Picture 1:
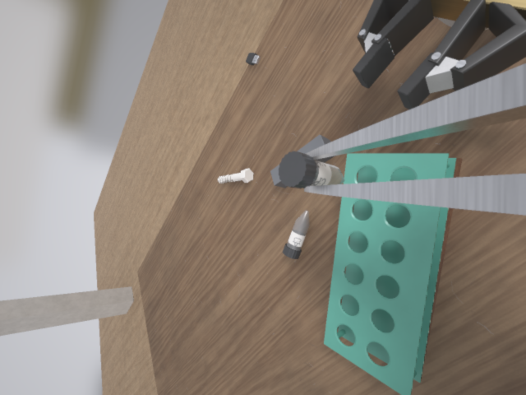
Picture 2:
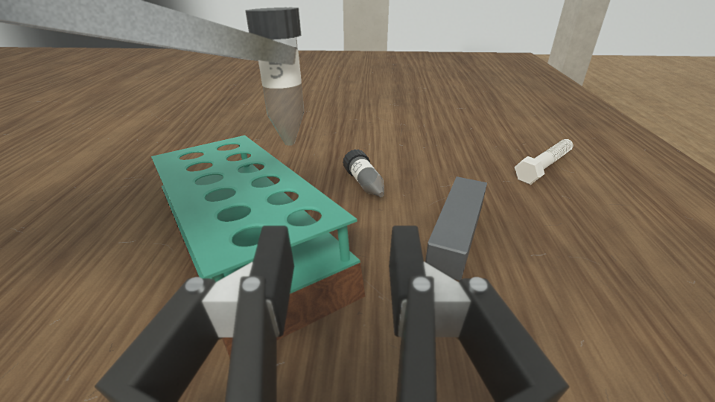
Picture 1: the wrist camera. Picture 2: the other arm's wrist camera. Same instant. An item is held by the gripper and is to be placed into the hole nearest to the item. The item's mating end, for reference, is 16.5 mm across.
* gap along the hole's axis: 36 mm

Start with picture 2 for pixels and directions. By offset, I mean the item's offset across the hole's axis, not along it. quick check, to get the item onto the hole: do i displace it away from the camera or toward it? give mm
toward the camera, 5 mm

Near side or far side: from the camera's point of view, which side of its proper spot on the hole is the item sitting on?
Far side
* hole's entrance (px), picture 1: (365, 177)
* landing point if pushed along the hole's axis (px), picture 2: (300, 211)
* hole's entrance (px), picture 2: (304, 215)
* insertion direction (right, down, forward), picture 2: [0.06, 0.88, 0.47]

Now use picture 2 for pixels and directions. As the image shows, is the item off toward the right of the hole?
No

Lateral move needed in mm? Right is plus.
2 mm
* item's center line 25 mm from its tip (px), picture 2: (282, 89)

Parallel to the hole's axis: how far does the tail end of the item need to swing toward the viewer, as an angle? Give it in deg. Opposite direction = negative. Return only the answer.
-3

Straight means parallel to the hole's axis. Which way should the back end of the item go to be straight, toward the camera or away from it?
Away from the camera, by 3°.
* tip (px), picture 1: (342, 180)
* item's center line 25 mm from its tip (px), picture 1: (322, 175)
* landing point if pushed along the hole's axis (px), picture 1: (364, 182)
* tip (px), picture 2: (289, 144)
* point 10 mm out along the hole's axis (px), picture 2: (301, 198)
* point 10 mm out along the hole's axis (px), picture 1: (360, 176)
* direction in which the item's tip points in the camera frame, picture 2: [0.03, 0.86, 0.50]
